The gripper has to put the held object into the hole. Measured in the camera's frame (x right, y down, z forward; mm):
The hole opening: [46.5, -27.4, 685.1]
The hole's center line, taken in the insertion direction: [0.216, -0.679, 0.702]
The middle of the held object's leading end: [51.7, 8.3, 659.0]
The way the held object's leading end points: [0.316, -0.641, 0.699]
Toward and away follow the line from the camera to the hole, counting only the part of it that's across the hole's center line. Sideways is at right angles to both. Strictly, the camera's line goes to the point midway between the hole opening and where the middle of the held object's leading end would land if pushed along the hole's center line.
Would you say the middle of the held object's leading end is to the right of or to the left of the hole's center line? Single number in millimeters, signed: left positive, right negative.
-15.3
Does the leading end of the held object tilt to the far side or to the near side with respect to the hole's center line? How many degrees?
Far side, 0.7 deg
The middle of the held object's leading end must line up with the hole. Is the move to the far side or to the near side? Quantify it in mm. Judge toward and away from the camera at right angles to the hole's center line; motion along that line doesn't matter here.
Near side, 5.6 mm
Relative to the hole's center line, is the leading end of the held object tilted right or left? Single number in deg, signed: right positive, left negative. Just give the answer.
6.1
